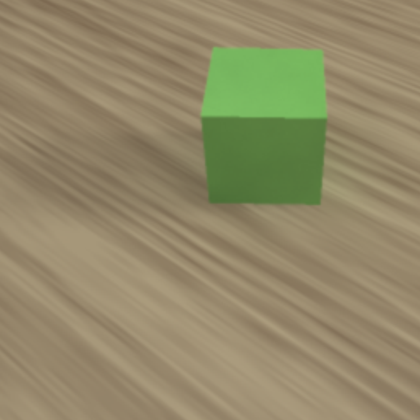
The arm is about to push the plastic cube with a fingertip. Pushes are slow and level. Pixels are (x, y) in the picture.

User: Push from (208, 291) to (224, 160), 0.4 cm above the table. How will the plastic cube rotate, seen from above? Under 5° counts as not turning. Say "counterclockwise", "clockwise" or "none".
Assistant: clockwise
